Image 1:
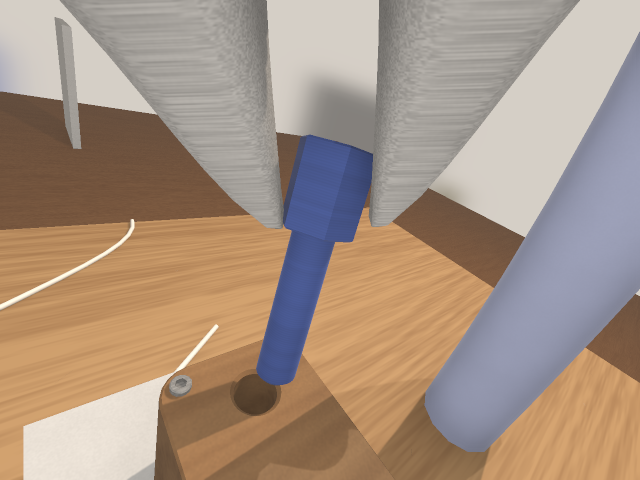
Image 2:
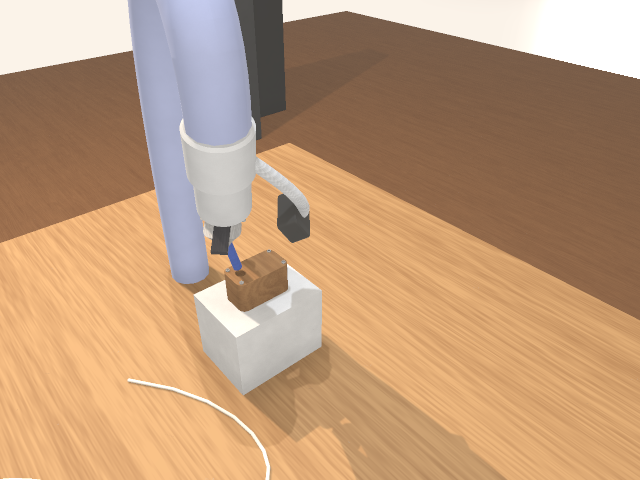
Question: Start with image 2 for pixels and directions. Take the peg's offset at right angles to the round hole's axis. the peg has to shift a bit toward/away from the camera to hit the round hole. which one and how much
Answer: toward, 4.2 mm
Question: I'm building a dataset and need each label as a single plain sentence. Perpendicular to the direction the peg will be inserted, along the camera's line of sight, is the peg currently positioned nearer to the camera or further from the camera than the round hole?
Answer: It is positioned further from the camera.
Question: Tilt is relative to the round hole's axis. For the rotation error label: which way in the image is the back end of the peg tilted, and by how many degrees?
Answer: Left, 14°
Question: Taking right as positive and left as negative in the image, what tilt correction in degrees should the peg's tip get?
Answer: -14°
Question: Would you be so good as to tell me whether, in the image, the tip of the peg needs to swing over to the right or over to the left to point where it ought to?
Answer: It needs to swing 14° over to the left.
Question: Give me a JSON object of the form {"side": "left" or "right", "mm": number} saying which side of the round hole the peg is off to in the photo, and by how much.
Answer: {"side": "left", "mm": 2.2}
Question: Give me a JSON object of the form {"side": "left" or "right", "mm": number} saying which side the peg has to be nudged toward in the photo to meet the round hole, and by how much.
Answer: {"side": "right", "mm": 2.2}
